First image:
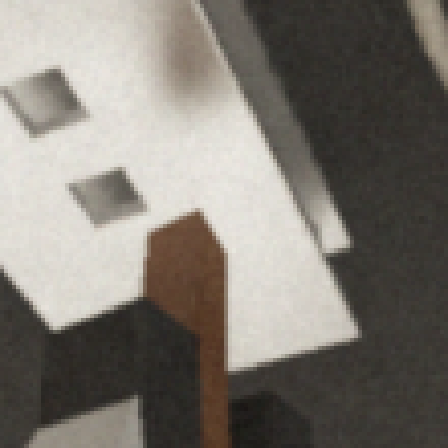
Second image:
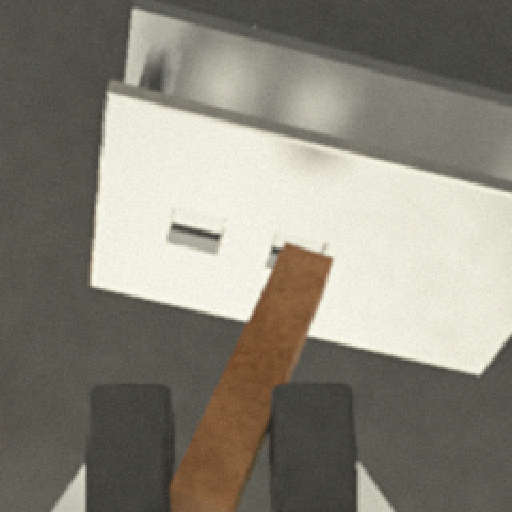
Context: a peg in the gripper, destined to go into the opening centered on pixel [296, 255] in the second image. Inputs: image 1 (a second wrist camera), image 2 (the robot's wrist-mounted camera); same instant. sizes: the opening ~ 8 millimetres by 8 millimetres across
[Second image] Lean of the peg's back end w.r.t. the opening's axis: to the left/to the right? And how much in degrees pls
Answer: 11.4° left
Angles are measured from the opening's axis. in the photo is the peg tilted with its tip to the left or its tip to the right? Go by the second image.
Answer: right
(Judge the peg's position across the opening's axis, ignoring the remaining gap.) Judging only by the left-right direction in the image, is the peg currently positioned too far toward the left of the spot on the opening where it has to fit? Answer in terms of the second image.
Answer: No
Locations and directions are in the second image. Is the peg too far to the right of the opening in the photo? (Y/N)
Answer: Y
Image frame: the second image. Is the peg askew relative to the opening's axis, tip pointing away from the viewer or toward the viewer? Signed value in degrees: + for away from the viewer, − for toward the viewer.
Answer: 6.4
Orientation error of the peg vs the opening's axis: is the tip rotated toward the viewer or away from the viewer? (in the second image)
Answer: Away
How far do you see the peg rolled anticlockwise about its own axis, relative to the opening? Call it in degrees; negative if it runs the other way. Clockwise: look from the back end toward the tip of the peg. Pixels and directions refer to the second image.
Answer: 5.6
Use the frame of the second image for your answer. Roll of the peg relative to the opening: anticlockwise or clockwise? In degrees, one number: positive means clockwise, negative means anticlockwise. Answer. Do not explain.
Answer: -5.6
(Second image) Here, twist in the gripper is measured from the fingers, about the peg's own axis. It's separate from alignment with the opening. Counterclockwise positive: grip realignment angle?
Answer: +6.8°
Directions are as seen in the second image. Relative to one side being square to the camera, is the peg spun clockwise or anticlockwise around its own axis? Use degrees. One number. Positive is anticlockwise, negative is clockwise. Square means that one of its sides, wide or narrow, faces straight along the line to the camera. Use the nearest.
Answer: 7.3
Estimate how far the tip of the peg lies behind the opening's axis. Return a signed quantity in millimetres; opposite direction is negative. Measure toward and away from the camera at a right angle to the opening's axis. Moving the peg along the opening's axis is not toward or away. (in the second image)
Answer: -11.2
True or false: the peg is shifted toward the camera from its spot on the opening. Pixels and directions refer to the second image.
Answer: True
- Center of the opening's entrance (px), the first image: (107, 199)
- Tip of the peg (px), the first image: (187, 242)
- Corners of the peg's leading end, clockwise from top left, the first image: (146, 231), (199, 206), (228, 253), (176, 276)
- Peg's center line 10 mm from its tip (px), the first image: (185, 291)
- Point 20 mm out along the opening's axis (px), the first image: (98, 318)
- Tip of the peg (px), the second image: (304, 268)
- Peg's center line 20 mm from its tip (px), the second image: (260, 370)
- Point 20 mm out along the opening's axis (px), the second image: (282, 358)
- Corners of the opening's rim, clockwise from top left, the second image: (277, 232), (328, 244), (314, 278), (265, 266)
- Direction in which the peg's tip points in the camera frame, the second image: [0.32, -0.74, 0.59]
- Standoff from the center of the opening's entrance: 12.5 mm
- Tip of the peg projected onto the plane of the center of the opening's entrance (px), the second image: (312, 203)
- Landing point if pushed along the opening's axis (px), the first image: (188, 169)
